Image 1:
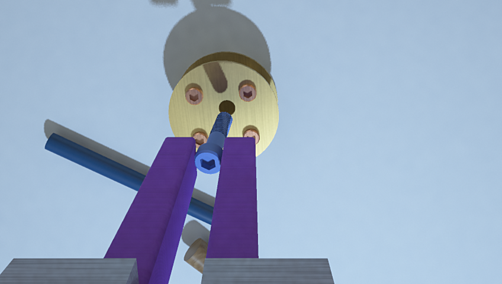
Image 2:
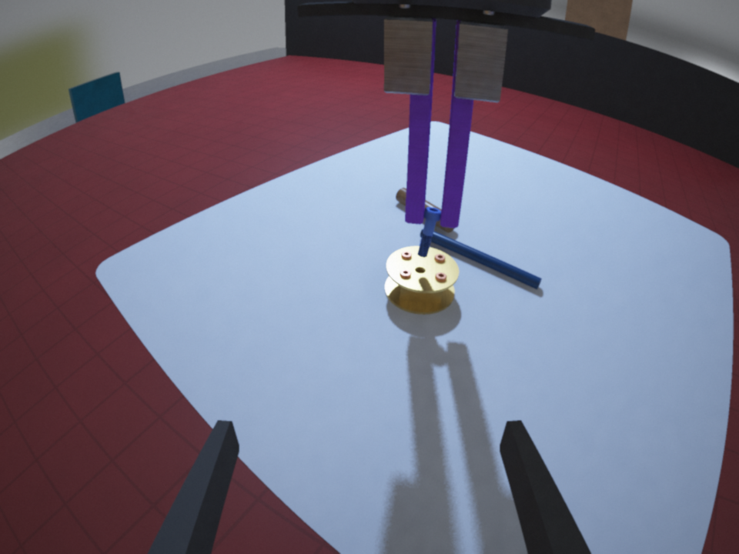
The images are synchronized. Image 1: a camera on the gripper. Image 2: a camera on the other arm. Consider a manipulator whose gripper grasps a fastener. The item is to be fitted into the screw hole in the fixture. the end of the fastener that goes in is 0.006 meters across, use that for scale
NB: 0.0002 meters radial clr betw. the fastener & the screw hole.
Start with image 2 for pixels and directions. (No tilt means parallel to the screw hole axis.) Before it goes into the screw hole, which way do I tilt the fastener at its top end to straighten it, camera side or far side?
Camera side
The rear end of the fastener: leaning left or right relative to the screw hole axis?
Right
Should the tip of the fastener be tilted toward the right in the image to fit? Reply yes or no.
yes
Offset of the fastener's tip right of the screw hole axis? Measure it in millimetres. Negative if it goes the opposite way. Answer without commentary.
0.0
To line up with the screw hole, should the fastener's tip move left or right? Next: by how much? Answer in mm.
0.0 mm
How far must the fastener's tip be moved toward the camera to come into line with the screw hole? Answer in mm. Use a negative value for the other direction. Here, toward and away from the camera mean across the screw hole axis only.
0.6
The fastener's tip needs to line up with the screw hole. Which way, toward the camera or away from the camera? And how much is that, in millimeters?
Toward, 0.6 mm
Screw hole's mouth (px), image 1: [227, 108]
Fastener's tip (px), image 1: [224, 118]
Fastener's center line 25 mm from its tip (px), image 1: [209, 158]
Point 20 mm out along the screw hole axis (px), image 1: [222, 127]
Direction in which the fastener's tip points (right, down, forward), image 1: [0.14, -0.54, 0.83]
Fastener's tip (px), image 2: [422, 255]
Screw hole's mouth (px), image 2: [420, 270]
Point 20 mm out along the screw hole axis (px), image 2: [423, 241]
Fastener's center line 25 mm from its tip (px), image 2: [432, 214]
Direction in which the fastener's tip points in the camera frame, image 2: [-0.17, 0.85, 0.49]
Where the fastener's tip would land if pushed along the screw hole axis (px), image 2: [420, 269]
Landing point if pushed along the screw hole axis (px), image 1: [227, 109]
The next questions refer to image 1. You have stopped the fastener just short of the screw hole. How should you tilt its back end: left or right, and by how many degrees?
Right, 4°
